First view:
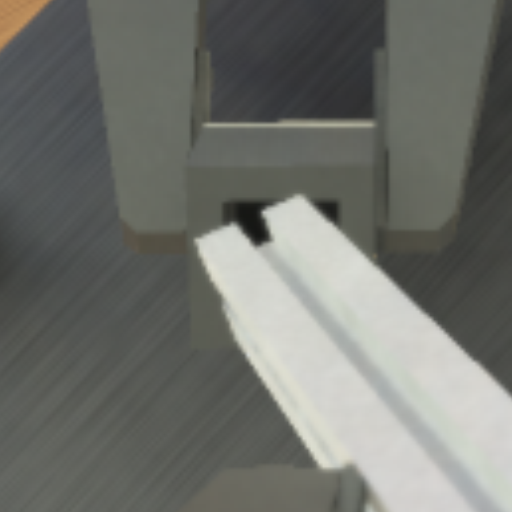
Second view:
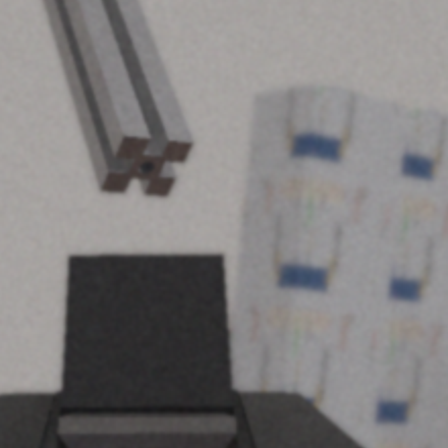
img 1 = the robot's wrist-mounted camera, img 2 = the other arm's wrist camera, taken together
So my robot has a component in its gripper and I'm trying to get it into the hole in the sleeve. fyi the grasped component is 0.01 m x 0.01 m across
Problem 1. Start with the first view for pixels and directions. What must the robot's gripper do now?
Swing the component's tail end 13.5° to the left, pivoting on its tip. Roll it 20.2° clockwise, as seen from its tail end. Move the component 3.8 mm toward the bottom of the picture. Then guide it straight in.
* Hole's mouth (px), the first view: [281, 257]
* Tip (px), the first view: [269, 268]
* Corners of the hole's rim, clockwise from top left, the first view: [221, 201], [338, 200], [340, 313], [225, 314]
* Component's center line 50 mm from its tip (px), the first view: [411, 440]
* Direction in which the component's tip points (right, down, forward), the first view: [-0.27, -0.25, 0.93]
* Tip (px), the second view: [146, 167]
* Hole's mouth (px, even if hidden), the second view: [146, 302]
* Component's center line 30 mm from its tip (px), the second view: [98, 27]
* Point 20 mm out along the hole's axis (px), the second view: [145, 185]
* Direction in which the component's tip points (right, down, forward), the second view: [0.23, 0.77, -0.60]
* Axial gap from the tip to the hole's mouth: 19.5 mm
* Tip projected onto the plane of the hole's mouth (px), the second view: [147, 282]
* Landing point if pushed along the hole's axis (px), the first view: [279, 219]
